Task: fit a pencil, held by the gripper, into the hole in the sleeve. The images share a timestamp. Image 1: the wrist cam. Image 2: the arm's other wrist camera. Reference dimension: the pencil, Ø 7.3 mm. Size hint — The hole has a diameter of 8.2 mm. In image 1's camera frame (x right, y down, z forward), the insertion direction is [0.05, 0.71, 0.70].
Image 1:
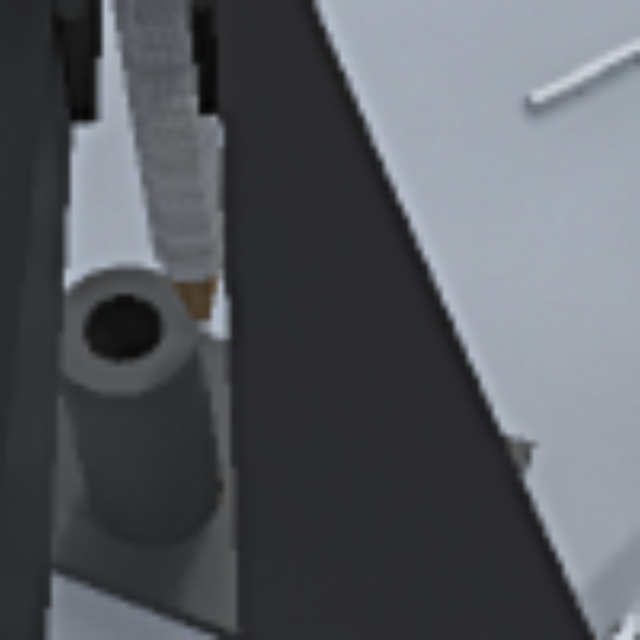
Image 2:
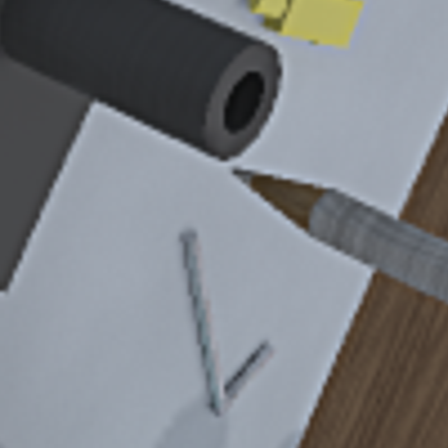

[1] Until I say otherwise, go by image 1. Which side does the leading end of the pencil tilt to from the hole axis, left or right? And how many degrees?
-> 0 degrees

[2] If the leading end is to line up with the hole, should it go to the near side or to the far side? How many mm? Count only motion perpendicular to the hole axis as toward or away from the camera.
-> Far side, 2.7 mm

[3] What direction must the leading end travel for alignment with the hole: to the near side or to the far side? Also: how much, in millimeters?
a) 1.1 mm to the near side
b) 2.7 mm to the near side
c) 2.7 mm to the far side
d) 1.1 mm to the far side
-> c
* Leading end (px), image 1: (203, 330)
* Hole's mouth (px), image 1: (123, 328)
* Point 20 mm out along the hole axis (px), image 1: (101, 217)
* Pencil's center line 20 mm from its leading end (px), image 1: (187, 217)
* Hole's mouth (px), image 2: (243, 102)
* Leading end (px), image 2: (232, 170)
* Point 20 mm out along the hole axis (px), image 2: (377, 163)
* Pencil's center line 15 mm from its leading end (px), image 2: (330, 217)
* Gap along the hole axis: 1.5 mm
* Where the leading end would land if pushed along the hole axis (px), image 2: (222, 165)
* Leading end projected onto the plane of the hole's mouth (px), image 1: (204, 337)

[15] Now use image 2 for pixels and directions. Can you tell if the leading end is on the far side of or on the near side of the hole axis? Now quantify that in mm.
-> Far side, 1.9 mm

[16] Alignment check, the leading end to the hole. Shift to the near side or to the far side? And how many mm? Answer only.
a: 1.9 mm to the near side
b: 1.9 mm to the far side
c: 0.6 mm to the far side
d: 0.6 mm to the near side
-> a
